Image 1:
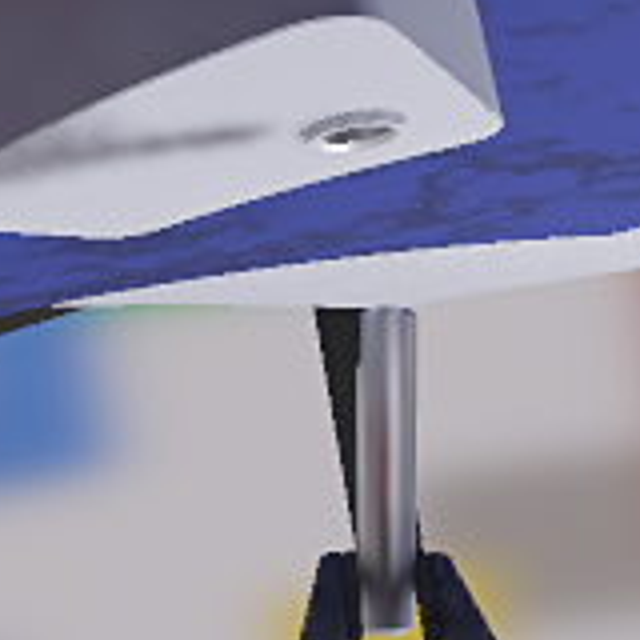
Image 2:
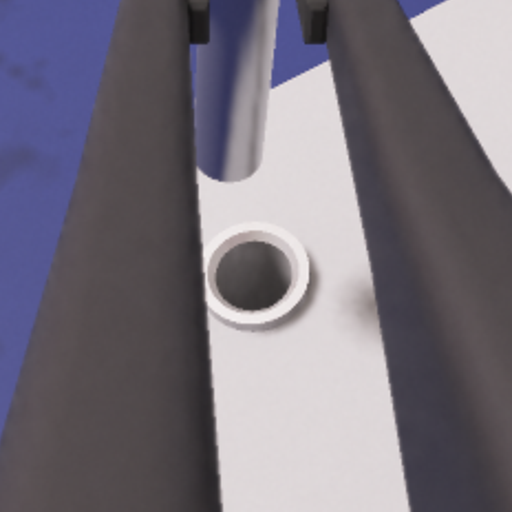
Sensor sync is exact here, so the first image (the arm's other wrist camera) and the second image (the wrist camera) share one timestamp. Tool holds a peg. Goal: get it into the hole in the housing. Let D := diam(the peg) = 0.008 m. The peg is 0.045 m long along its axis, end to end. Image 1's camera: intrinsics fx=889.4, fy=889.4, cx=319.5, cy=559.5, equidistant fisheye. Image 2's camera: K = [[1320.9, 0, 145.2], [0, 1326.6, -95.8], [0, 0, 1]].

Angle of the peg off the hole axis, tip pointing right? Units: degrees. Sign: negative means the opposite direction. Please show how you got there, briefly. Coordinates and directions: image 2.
Tip at (227, 158)
20 mm back along its center line: (235, 46)
If it were straight, that would be at (202, 46)
The difference has a component of 32.6 px right
At about 9.58 px/mm, that's 32.6 / 9.58 = 3.4 mm
Its back end leans asin(3.4 / 20) = 10° that way, so its tip points left
Answer: -10
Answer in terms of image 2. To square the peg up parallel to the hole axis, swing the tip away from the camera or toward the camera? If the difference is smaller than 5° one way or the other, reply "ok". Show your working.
If it were straight, the peg would be seen about 36° from end-on
It's seen about 35° from end-on
Its back end leans 36 - 35 = 1° toward the camera, so its tip points away from the camera
Answer: ok
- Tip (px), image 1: (388, 308)
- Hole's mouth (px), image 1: (356, 139)
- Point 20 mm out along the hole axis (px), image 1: (382, 275)
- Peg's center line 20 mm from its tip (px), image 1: (387, 452)
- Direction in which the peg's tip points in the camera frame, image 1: [0.00, -0.98, -0.18]
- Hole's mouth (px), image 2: (252, 271)
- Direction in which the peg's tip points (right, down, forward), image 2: [0.00, 0.71, 0.70]
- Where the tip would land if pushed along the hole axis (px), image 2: (252, 270)
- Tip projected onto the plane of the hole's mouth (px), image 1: (356, 139)
